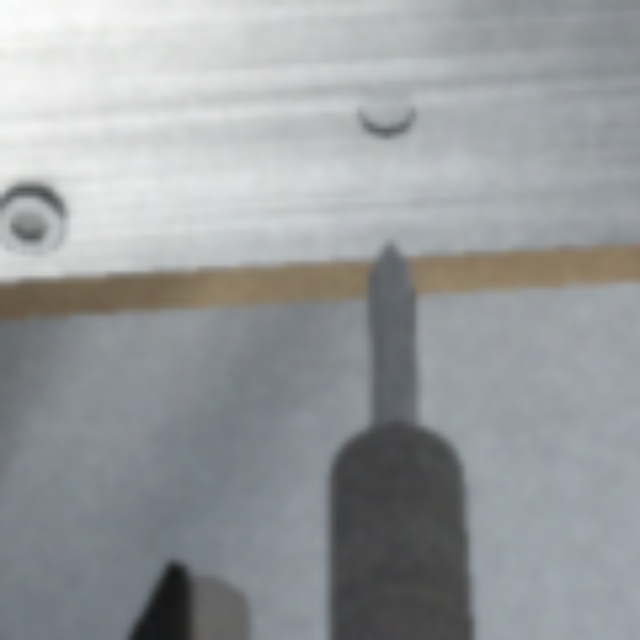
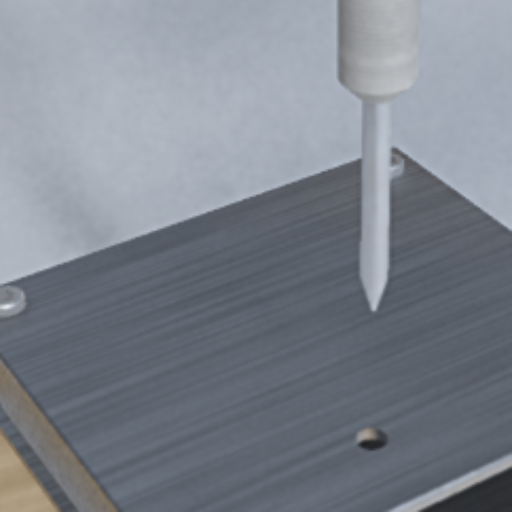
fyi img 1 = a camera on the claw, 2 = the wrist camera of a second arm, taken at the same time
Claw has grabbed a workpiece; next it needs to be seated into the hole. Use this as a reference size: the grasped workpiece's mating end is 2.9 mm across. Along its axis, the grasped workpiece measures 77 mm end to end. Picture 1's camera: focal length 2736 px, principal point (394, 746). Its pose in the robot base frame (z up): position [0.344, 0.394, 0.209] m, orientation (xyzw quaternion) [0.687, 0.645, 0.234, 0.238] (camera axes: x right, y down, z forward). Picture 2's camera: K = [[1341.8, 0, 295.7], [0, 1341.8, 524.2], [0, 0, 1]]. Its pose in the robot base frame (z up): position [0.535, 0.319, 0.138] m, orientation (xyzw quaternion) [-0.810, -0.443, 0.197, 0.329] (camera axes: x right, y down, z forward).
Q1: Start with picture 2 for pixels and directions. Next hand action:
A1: It's lined up and straight, so guide it straight in.
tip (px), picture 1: (390, 243)
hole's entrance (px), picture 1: (386, 111)
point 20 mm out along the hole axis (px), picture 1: (390, 247)
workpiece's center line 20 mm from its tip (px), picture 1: (394, 405)
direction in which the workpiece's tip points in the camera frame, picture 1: [-0.01, -0.63, 0.78]
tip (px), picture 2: (373, 309)
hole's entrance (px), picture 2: (371, 439)
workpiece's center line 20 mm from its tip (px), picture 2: (376, 150)
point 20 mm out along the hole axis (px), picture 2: (373, 306)
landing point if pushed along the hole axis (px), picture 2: (371, 439)
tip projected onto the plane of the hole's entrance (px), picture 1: (386, 111)
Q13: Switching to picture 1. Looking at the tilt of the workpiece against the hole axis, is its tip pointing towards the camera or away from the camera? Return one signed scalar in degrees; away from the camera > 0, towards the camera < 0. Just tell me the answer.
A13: 0
